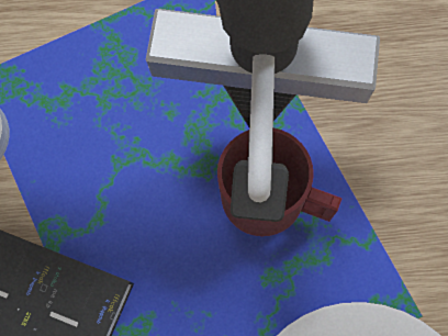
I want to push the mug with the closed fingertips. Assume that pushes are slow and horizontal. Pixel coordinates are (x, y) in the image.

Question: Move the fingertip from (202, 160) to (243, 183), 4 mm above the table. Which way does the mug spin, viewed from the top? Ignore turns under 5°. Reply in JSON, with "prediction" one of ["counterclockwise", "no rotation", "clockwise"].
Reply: {"prediction": "no rotation"}
